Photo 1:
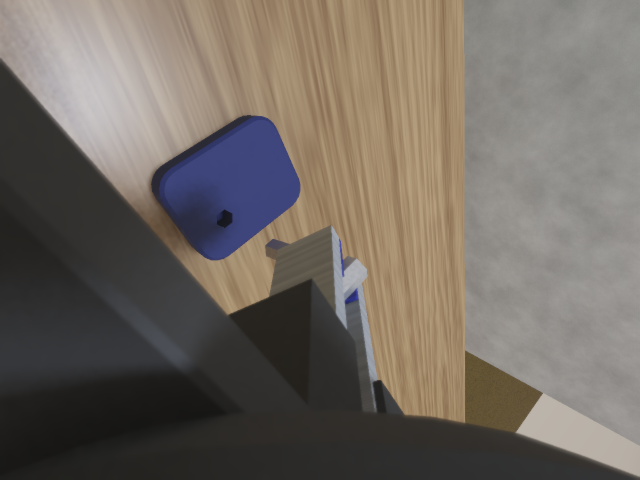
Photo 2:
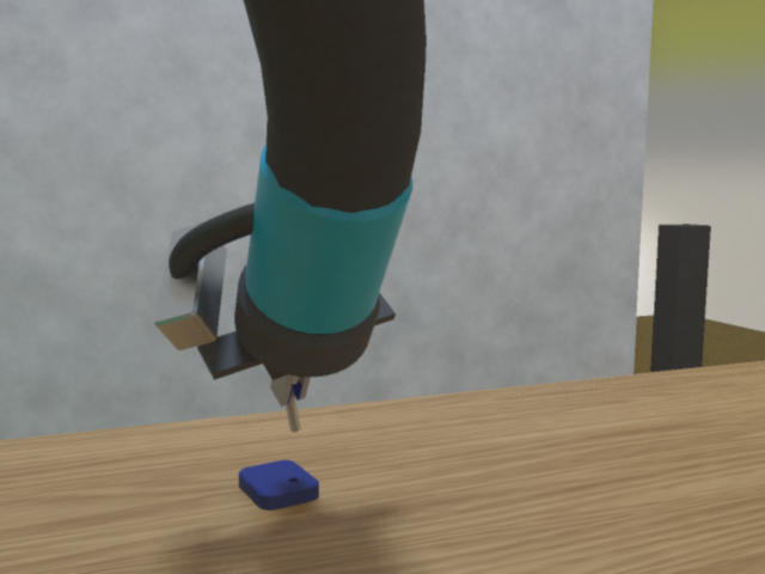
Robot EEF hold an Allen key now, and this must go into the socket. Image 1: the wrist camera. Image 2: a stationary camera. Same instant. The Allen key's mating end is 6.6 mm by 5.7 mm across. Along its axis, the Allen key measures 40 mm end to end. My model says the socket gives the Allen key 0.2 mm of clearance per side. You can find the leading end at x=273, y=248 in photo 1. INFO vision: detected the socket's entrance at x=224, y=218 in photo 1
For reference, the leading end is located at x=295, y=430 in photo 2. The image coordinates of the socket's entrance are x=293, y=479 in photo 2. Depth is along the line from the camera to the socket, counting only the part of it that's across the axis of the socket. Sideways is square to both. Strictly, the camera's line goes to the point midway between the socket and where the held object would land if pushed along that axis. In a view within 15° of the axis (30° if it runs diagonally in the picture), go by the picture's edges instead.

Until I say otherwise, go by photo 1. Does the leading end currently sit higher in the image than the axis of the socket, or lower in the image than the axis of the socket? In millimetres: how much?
1 mm lower
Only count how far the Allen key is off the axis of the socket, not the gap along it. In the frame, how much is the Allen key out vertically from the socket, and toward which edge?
1 mm, toward the bottom edge
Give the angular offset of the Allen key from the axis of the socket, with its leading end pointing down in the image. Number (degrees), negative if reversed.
4
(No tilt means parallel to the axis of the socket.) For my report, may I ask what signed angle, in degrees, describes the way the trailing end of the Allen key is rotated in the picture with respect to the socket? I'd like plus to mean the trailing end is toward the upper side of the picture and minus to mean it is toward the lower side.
+4°
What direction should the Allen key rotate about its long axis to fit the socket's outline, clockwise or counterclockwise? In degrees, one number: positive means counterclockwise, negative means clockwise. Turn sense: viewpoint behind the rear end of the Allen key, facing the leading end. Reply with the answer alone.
-2
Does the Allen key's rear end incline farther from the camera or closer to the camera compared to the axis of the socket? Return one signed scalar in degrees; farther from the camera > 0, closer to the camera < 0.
-10
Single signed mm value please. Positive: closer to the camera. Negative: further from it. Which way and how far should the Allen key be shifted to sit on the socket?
2
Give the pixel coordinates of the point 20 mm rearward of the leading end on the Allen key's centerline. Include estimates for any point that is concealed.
x=307, y=261
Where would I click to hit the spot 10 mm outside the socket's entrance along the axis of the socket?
x=237, y=225
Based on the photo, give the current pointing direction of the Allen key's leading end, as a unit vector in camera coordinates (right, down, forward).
[-0.55, -0.14, 0.82]
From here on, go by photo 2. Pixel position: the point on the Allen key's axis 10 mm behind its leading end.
x=292, y=415
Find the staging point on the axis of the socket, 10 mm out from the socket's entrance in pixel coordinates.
x=292, y=464
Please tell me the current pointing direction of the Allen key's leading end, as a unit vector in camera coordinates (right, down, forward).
[0.15, 0.96, 0.23]
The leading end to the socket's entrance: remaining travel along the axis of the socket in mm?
31 mm
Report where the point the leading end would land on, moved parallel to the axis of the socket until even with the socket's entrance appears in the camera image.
x=296, y=479
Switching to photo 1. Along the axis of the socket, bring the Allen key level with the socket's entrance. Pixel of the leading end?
x=227, y=223
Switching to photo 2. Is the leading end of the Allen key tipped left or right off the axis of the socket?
right
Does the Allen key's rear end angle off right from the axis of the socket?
no
